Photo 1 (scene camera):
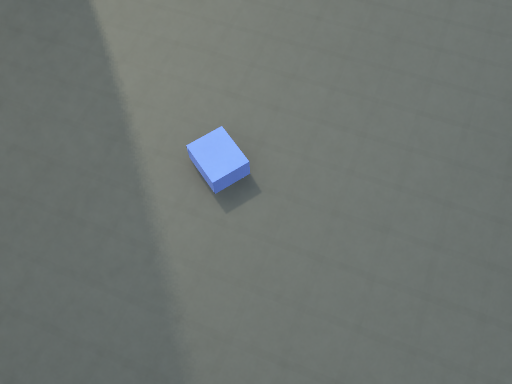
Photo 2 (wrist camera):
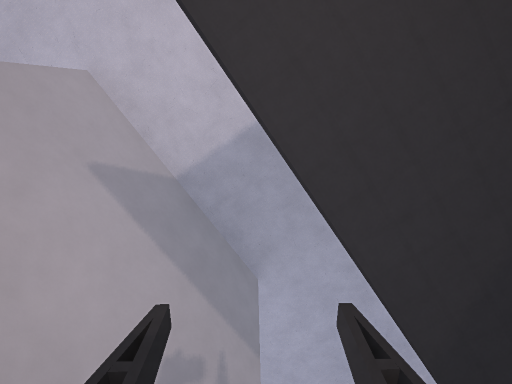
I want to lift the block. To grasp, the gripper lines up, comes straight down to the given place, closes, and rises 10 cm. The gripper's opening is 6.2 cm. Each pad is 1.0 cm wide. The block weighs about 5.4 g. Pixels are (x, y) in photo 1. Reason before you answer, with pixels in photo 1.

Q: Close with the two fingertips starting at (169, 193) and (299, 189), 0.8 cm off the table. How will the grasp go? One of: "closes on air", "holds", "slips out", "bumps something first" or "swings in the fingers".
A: Way in: clear.
The fingers overlap it by 0.4 cm from their tips.
They meet a corner or a slope.
That's too steep for friction to hold.
Answer: slips out
